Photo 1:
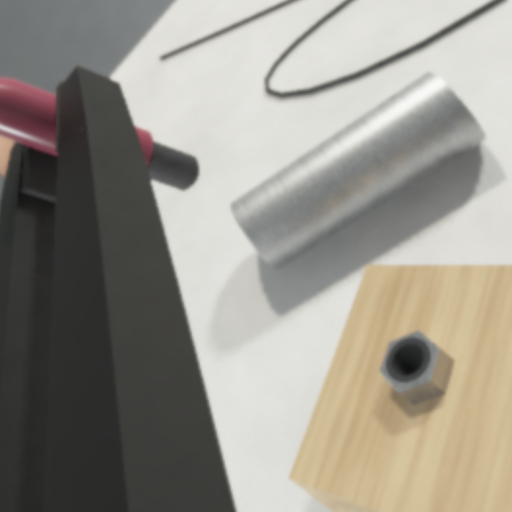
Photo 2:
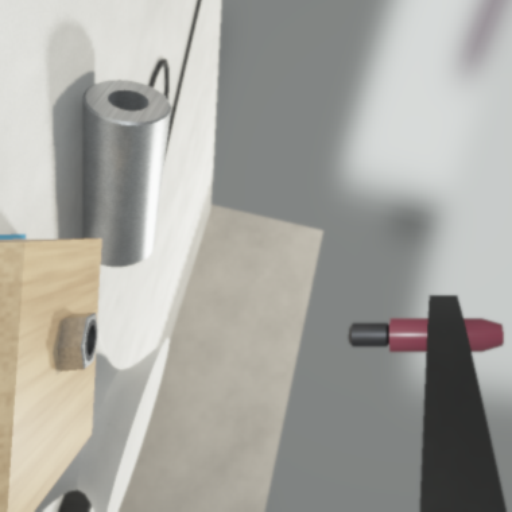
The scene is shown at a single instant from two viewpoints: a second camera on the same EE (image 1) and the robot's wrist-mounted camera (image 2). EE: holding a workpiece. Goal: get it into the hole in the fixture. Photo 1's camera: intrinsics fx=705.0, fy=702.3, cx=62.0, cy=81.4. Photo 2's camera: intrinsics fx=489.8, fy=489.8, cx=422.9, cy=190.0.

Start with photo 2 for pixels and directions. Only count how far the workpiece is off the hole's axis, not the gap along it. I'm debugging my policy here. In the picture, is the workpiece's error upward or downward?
Downward

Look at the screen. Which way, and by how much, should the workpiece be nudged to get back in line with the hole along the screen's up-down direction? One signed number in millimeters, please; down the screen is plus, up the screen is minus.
-4.0 mm

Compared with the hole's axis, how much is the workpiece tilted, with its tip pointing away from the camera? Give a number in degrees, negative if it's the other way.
+20

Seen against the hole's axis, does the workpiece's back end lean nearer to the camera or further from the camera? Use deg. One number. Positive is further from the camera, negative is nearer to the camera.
-20

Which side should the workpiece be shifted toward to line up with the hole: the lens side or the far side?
the far side

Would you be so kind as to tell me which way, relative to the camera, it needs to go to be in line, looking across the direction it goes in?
Away from the camera

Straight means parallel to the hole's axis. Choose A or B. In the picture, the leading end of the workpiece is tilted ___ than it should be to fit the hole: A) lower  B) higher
B

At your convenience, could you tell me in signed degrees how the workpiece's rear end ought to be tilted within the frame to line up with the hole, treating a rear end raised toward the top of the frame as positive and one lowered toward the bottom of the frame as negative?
+4°

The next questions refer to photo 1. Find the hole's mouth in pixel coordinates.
[407, 359]

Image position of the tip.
[191, 174]

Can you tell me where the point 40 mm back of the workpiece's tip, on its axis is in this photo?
[28, 115]

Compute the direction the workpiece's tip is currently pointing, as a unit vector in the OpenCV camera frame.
[0.87, 0.34, 0.35]

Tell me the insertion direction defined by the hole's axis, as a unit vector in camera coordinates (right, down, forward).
[0.75, 0.63, 0.20]

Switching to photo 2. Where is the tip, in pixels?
[349, 334]

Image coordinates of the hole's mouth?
[91, 340]

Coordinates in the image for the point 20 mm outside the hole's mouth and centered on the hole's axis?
[166, 335]

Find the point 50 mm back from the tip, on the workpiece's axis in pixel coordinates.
[494, 334]

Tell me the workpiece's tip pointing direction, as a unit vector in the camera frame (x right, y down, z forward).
[-1.00, 0.00, 0.00]

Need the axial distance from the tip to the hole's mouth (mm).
76.9 mm

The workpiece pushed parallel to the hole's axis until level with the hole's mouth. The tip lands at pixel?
[88, 354]

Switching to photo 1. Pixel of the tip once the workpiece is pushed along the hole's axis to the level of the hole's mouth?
[419, 368]

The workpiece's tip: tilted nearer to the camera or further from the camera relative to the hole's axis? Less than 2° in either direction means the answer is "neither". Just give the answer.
Further

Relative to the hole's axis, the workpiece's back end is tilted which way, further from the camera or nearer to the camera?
Nearer
